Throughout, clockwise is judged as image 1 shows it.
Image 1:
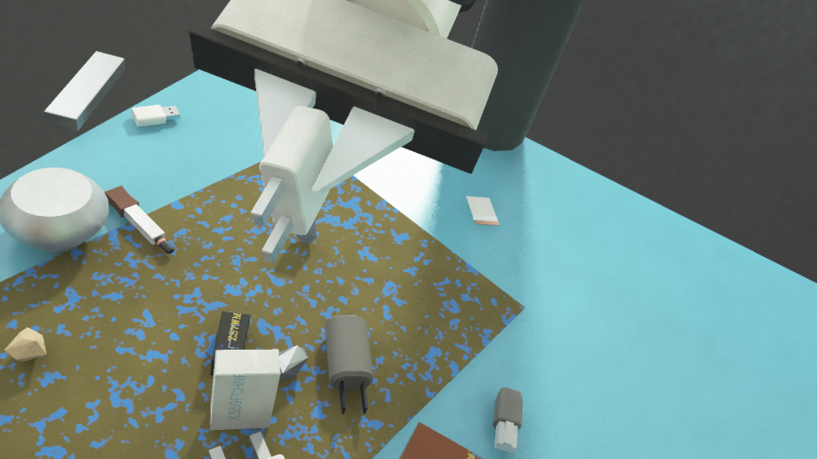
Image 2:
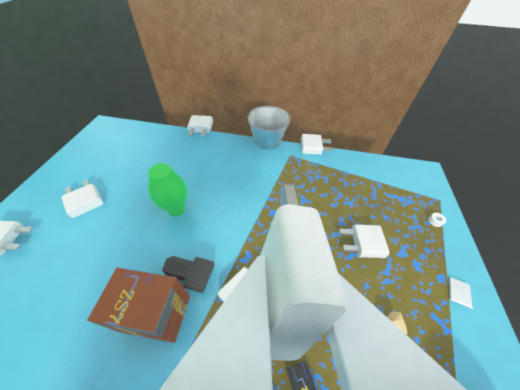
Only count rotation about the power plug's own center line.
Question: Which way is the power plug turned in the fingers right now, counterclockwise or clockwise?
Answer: Counterclockwise
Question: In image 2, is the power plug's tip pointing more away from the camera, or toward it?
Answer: Away
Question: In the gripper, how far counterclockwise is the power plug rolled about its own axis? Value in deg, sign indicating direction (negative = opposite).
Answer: 12
